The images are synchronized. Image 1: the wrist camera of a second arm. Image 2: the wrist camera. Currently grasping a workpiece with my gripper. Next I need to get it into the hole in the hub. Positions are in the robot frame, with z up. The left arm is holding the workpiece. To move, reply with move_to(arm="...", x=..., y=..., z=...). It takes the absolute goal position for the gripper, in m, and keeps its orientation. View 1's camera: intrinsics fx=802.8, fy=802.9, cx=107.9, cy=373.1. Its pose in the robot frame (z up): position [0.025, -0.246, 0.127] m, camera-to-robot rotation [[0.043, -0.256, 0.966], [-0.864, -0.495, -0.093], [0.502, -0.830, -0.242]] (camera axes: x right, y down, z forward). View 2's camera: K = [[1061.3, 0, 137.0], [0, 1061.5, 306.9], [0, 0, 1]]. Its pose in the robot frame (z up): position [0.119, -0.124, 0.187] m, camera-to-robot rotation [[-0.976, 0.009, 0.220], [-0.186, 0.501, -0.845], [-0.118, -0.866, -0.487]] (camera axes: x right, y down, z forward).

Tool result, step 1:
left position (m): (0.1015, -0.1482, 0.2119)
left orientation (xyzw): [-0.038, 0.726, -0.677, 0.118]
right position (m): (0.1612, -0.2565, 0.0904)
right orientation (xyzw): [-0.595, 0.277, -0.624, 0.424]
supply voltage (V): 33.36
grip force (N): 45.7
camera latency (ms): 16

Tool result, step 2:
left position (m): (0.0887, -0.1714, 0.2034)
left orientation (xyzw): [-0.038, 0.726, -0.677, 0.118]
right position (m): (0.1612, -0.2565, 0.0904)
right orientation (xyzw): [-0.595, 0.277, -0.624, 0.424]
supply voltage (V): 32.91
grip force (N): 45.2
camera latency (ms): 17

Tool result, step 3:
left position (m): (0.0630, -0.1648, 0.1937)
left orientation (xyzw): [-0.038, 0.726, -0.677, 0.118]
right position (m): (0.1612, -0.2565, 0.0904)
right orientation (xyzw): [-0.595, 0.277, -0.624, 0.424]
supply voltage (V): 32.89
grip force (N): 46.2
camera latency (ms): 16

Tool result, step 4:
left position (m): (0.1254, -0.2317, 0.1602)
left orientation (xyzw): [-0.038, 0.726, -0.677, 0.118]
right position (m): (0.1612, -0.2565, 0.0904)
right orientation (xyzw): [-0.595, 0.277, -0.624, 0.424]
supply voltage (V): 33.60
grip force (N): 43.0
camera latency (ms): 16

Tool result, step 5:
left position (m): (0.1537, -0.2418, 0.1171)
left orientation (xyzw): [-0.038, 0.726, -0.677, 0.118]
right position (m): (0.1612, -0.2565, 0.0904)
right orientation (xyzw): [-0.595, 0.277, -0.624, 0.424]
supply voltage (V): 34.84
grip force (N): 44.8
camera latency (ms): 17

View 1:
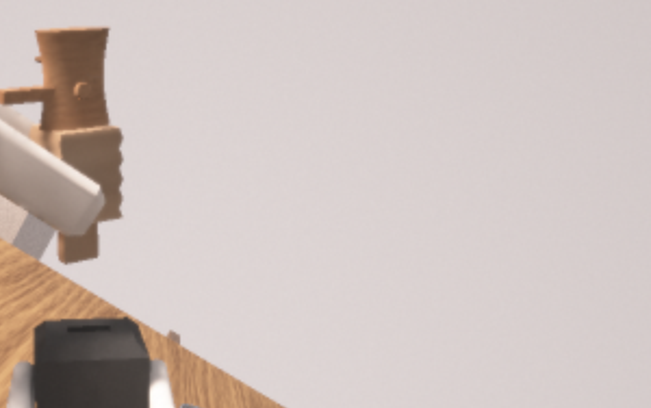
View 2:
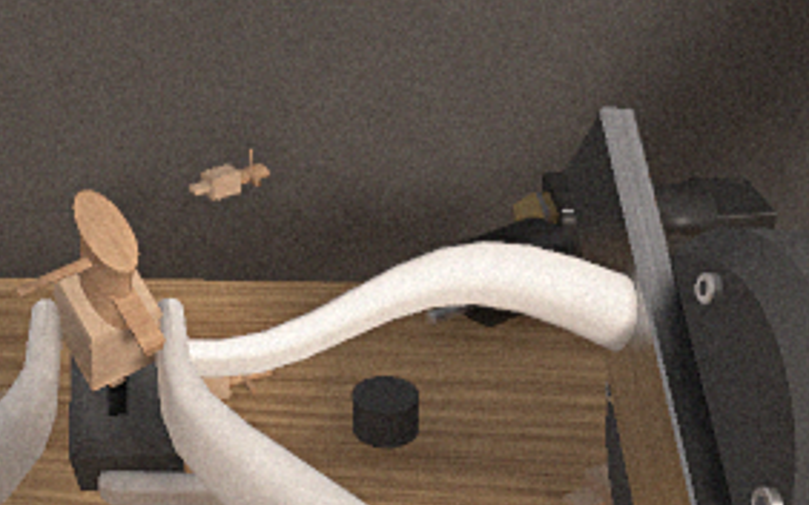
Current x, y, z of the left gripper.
(0.1537, -0.2418, 0.1171)

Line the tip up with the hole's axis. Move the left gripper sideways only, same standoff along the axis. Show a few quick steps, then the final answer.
Now at (0.1537, -0.2418, 0.1171)
Move by (-0.0002, -0.0012, 0.0007)
x: 0.1537 - 0.0002 = 0.1535
y: -0.2418 - 0.0012 = -0.2430
z: 0.1171 + 0.0007 = 0.1178
=> move_to(arm="left", x=0.1535, y=-0.2430, z=0.1178)
